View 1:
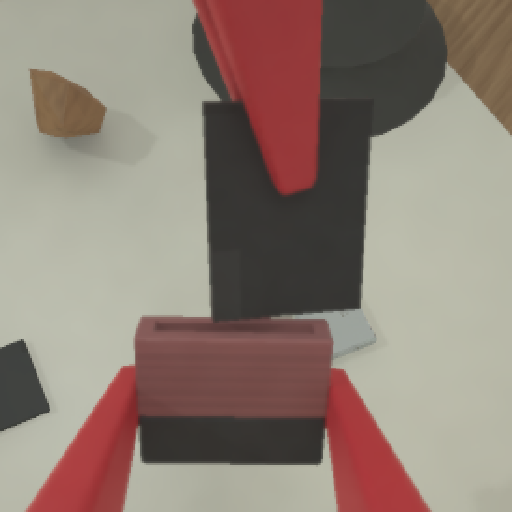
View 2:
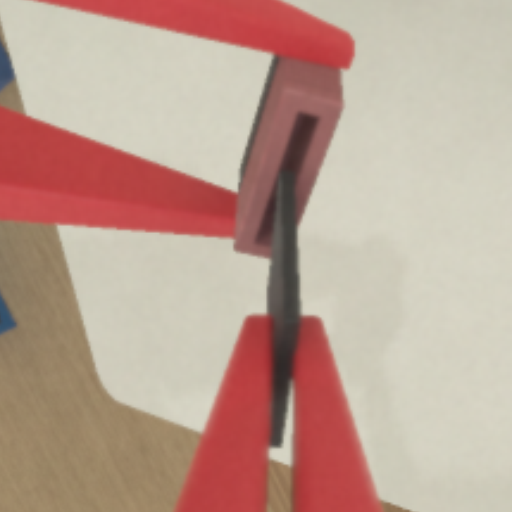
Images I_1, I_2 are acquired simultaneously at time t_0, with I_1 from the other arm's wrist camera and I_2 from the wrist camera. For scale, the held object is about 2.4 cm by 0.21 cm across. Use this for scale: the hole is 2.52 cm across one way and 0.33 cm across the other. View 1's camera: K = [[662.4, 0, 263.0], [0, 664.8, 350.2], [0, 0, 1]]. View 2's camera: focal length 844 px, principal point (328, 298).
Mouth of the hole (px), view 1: (234, 327)
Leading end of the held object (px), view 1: (286, 313)
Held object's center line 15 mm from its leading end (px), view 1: (287, 221)
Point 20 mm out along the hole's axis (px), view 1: (236, 201)
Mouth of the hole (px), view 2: (284, 184)
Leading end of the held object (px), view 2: (279, 235)
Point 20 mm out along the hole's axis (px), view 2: (283, 273)
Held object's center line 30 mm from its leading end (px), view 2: (282, 378)
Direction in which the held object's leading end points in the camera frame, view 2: [-0.06, -0.67, 0.74]
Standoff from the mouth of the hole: 2 mm
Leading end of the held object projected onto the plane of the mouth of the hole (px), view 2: (279, 228)
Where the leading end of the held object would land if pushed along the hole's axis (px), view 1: (286, 324)
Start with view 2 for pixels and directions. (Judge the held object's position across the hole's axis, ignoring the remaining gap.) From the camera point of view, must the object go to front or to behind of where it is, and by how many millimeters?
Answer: To front, 8 mm
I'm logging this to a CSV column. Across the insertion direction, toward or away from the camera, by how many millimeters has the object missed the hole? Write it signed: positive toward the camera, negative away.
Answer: -8
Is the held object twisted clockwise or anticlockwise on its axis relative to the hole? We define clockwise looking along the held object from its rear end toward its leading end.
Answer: Anticlockwise
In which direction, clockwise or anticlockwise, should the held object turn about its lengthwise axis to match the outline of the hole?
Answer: Clockwise
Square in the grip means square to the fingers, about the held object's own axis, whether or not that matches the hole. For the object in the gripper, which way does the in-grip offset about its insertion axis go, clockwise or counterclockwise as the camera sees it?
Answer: clockwise
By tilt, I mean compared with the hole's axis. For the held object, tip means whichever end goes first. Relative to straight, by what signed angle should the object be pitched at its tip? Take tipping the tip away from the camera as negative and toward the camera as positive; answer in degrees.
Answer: +2°
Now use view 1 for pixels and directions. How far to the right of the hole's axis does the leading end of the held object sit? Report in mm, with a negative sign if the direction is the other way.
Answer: 8
